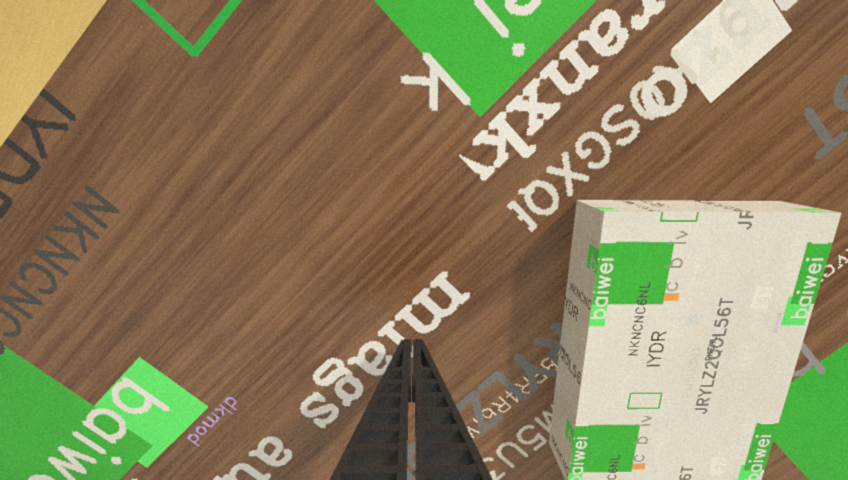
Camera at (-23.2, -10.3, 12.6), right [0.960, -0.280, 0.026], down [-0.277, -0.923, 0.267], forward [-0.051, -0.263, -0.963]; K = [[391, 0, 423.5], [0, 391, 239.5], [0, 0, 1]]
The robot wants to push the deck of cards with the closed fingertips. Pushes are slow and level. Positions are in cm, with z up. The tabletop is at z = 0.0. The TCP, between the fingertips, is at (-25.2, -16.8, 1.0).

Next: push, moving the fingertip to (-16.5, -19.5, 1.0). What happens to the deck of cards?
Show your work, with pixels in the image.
The push goes from (412, 346) to (680, 346).
In the image, it goes mostly right.
The center of mass is at (671, 346).
The push's line passes through the center of mass.
Pushing right, through the center of mass, slides it with almost no turn.
Answer: It slides along with almost no turn.
